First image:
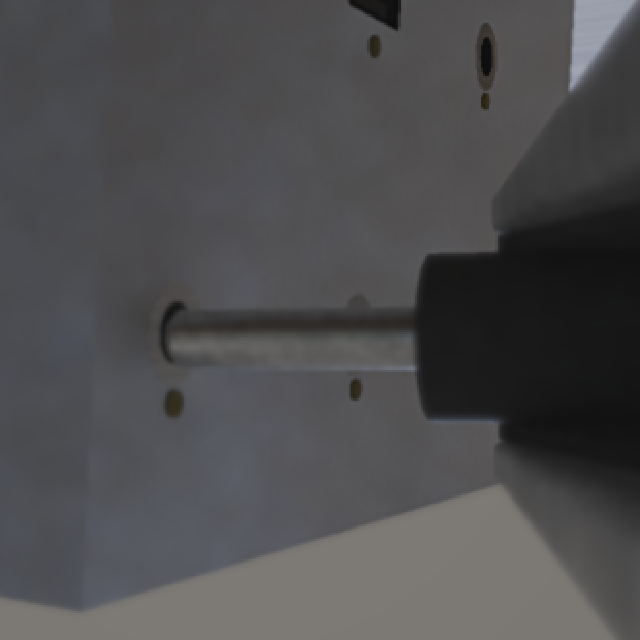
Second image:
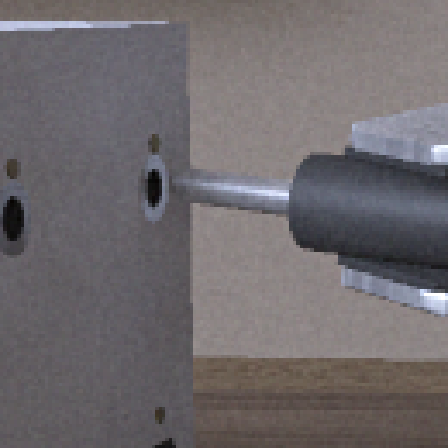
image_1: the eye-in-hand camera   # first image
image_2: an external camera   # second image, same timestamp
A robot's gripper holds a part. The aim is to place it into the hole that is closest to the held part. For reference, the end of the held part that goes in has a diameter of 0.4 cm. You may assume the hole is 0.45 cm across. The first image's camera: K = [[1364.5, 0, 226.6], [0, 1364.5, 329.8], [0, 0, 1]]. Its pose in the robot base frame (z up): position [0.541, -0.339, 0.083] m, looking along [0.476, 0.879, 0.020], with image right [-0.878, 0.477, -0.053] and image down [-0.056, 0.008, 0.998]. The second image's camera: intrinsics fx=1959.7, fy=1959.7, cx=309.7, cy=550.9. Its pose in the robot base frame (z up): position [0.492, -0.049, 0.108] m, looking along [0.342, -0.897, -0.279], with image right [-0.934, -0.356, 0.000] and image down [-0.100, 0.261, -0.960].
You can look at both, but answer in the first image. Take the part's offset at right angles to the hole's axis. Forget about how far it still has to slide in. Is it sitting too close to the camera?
Yes

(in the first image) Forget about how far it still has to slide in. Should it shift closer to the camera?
No

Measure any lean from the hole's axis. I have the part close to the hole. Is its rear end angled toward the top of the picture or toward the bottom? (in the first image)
Top

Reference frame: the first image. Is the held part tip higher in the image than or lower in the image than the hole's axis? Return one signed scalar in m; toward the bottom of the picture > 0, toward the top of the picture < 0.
0.000

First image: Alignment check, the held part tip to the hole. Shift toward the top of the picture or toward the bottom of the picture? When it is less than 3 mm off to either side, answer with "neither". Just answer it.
neither

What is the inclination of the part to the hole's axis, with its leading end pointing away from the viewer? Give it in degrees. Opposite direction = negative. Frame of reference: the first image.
-8

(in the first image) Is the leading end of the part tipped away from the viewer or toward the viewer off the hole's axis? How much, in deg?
8° toward
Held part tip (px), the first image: [173, 338]
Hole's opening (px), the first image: [175, 332]
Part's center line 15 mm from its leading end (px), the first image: [386, 337]
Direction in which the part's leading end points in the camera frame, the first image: [-0.94, 0.01, 0.35]
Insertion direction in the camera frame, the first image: [-0.88, -0.06, 0.48]
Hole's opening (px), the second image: [153, 188]
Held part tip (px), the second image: [176, 183]
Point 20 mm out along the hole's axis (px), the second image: [316, 194]
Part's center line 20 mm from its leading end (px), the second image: [327, 203]
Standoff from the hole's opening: 0.002 m
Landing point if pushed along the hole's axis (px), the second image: [164, 182]
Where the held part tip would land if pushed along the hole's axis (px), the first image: [153, 337]
